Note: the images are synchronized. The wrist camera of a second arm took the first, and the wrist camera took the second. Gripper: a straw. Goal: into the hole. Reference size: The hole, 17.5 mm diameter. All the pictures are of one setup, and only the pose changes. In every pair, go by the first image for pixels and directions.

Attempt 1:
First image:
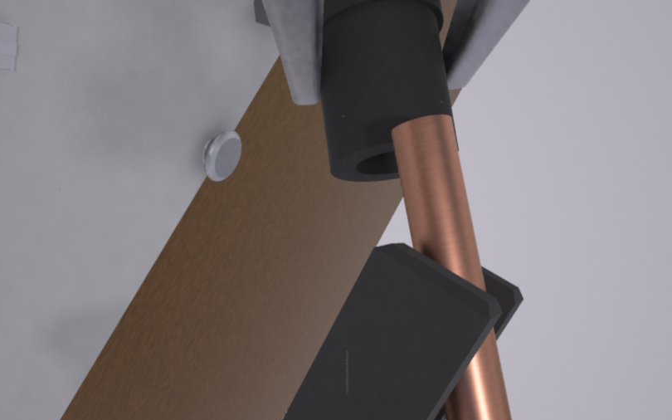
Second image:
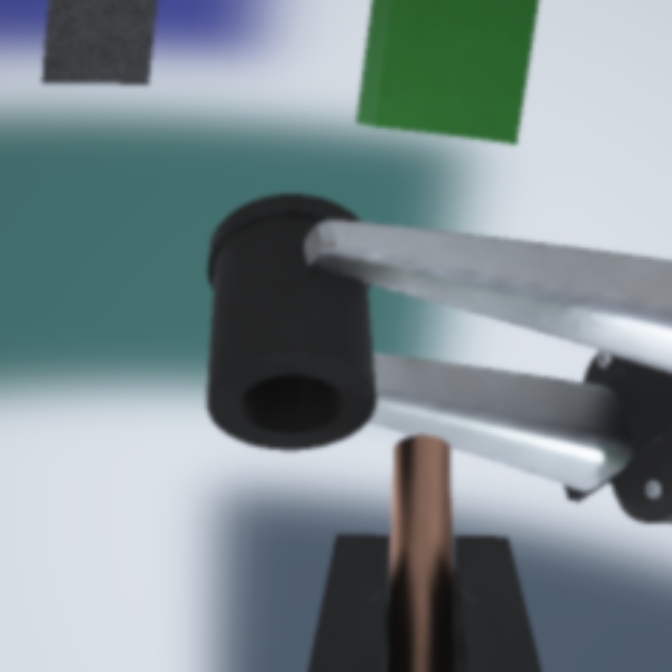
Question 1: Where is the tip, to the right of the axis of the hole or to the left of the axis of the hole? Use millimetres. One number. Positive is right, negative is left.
6
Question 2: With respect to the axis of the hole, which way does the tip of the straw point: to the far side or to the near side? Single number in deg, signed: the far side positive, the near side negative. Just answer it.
-5
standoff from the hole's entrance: 2 mm

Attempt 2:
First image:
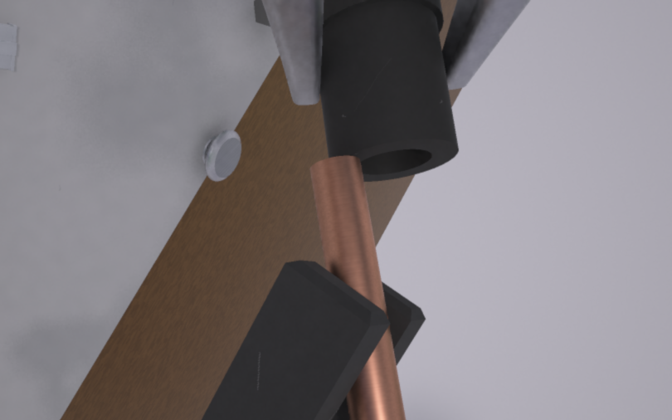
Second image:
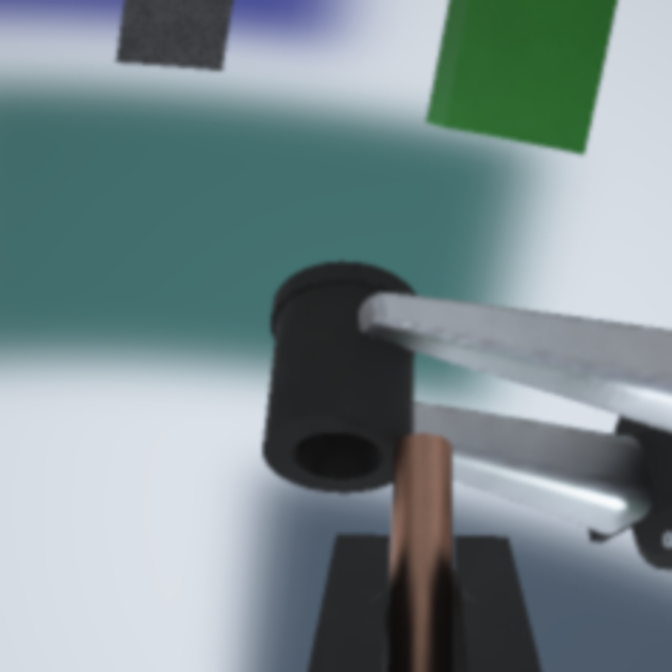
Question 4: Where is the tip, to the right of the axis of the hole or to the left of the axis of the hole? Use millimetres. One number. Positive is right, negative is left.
-13
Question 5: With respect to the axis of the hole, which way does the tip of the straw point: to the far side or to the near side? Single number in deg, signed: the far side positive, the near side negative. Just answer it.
0
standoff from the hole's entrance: 2 mm

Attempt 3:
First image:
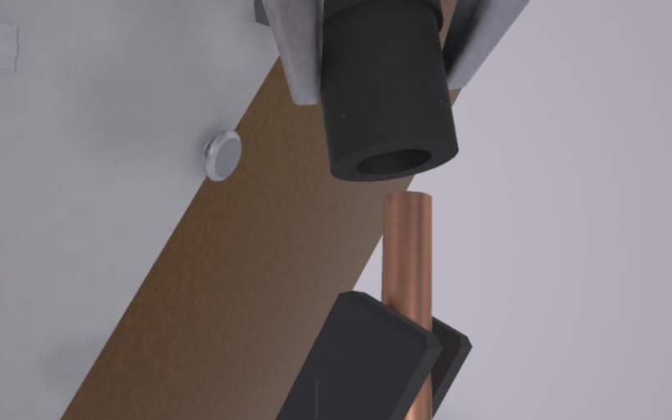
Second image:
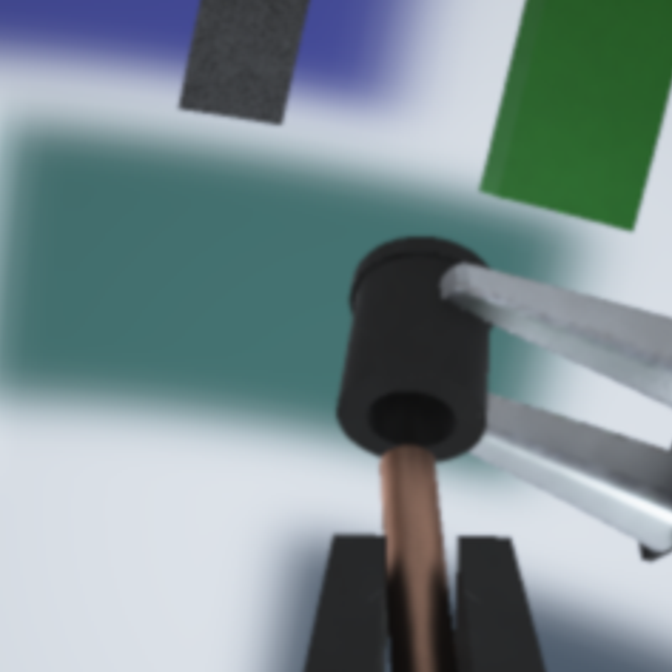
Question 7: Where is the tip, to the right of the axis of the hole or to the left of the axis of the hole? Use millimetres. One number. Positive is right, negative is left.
2
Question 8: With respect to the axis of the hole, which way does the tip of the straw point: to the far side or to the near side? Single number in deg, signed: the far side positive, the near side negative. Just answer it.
6
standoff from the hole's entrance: 9 mm
